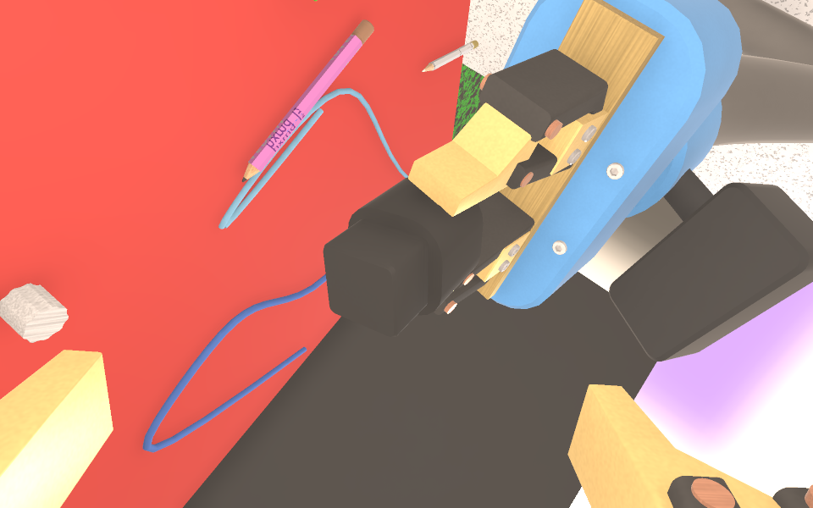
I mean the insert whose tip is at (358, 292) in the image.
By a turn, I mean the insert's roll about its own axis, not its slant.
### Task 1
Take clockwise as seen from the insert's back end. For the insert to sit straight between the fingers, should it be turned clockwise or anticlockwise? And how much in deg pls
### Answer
anticlockwise, 22°
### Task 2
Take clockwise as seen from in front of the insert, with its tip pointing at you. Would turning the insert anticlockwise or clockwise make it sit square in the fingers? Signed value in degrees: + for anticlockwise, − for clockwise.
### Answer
-22
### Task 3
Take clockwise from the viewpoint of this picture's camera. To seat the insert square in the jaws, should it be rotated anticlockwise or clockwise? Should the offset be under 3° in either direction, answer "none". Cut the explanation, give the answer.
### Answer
clockwise
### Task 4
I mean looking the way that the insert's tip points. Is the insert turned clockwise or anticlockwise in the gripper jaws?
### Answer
clockwise
